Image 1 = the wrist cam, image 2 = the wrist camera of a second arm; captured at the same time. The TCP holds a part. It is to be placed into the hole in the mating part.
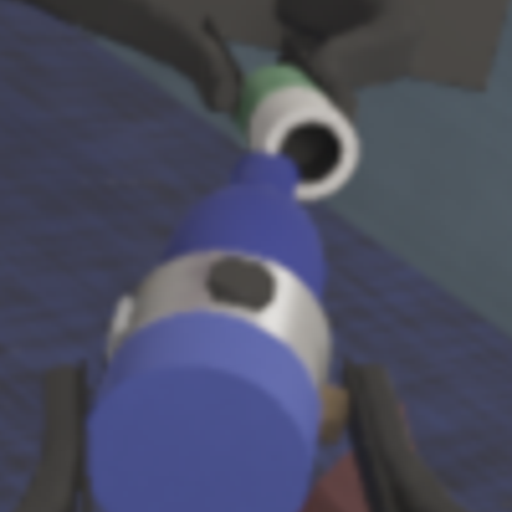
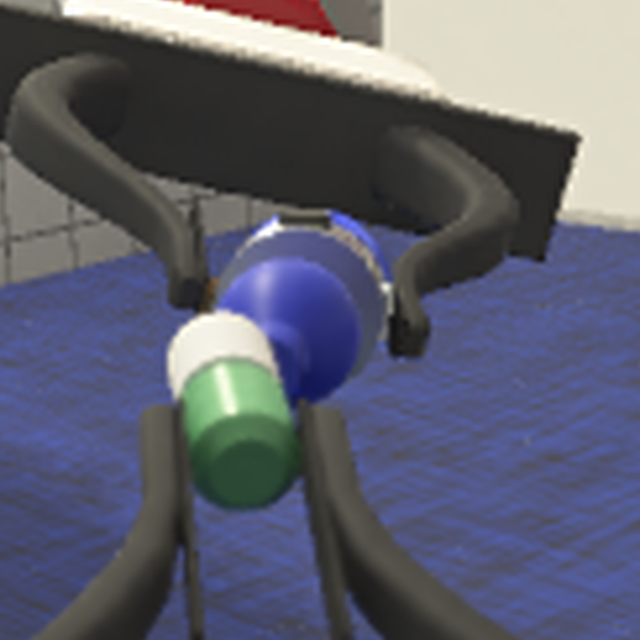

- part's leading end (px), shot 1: (265, 180)
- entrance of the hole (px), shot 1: (310, 152)
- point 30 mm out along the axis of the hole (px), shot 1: (372, 227)
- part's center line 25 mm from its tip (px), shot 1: (239, 286)
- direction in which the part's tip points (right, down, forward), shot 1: [0.17, -0.52, 0.83]
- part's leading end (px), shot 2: (264, 373)
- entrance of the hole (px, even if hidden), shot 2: (219, 360)
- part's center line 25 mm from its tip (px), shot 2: (288, 331)
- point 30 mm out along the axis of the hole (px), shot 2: (190, 248)
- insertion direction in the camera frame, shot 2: [0.08, 0.47, -0.88]
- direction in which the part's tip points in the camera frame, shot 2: [-0.16, 0.23, -0.96]
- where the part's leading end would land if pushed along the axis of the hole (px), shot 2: (269, 388)
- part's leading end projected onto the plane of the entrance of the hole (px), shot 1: (259, 171)
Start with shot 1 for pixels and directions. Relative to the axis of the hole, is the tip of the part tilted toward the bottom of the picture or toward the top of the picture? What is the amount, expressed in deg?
up, 11°
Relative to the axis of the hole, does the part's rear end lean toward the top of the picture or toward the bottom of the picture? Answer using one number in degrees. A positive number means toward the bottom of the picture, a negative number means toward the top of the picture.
11
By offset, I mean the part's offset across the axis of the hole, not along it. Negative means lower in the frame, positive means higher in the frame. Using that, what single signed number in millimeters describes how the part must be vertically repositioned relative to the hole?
+2.1 mm
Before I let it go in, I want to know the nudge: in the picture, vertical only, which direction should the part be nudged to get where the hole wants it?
Up
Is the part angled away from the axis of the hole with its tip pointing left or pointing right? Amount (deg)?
right, 16°
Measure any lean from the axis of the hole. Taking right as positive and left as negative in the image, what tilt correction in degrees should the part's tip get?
-16°
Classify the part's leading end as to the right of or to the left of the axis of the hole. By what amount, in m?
left, 0.0058 m
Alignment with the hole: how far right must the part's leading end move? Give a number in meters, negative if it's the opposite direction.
0.0058
